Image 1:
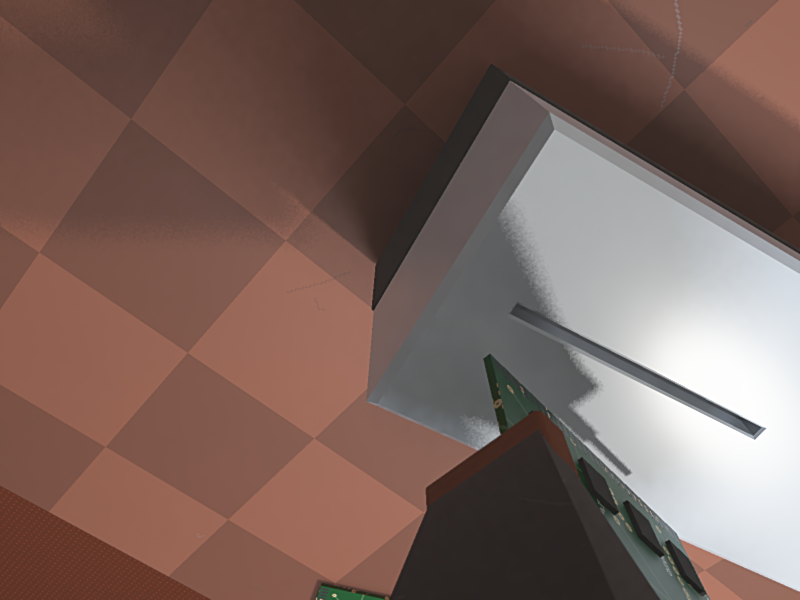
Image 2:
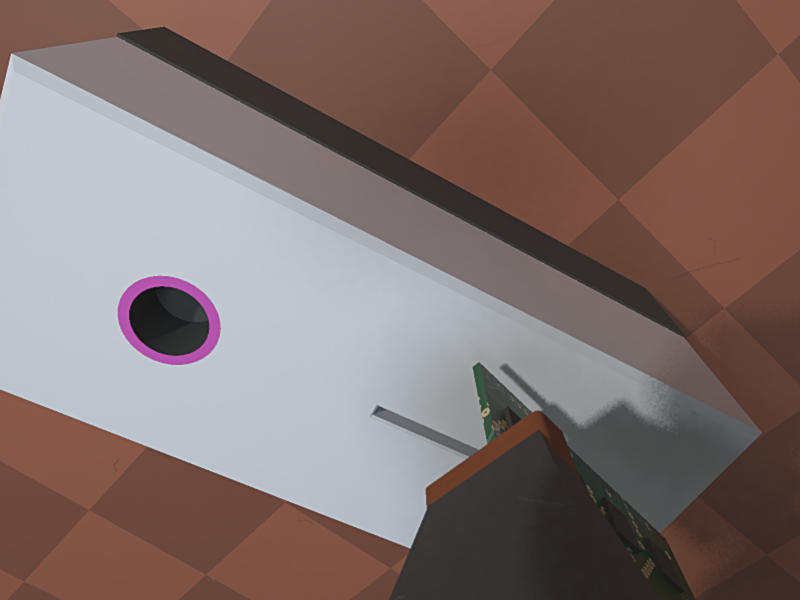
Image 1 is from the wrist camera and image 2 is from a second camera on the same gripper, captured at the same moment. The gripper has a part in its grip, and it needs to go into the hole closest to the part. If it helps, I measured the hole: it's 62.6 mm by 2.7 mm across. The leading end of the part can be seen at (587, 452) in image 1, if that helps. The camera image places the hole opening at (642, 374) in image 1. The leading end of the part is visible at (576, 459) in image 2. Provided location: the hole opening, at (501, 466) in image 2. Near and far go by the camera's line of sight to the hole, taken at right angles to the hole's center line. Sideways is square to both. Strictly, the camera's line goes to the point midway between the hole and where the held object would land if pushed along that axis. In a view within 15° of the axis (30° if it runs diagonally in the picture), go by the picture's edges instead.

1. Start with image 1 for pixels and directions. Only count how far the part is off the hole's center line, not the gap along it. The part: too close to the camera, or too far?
Too far
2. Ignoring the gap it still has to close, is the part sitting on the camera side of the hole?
No
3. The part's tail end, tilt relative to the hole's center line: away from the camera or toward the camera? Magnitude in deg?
0 deg
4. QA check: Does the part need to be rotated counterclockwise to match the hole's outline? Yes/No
Yes
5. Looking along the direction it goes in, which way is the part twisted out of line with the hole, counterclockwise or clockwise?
It's twisted 18° clockwise out of line.
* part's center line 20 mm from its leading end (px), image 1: (620, 532)
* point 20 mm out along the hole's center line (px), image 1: (683, 439)
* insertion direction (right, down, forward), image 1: [0.00, -0.45, 0.89]
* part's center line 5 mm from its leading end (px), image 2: (583, 477)
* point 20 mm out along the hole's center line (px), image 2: (516, 538)
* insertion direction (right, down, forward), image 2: [0.00, -0.45, 0.89]
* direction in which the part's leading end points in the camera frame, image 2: [0.00, -0.45, 0.89]
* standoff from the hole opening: 1.04 cm
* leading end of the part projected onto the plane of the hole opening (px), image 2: (564, 425)
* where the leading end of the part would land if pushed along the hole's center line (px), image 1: (573, 419)
